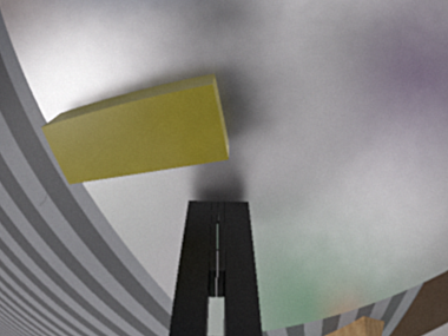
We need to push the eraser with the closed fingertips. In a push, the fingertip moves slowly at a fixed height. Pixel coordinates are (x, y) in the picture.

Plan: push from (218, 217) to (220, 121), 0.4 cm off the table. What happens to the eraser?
It slides, and turns counterclockwise by about 30° (seen from above).
